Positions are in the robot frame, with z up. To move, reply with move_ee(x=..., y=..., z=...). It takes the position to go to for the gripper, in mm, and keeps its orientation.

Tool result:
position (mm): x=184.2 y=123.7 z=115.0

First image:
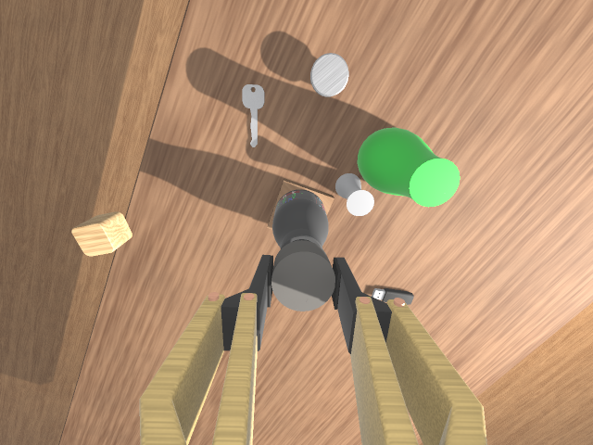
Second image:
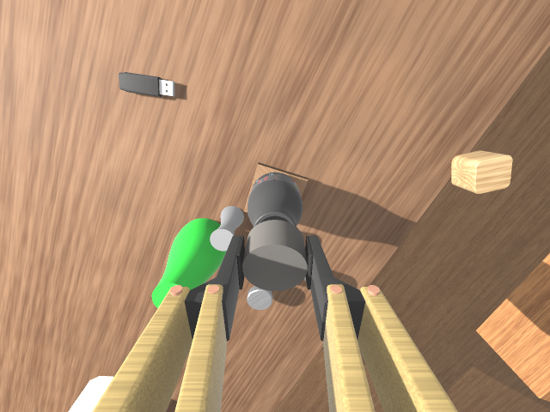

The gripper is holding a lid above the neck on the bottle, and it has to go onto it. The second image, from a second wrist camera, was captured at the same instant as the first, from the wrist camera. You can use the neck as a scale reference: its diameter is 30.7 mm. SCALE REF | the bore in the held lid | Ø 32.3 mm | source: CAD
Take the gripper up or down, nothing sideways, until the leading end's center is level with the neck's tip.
move_ee(x=184.2, y=123.7, z=100.4)
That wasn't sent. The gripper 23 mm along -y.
move_ee(x=184.2, y=100.7, z=115.0)
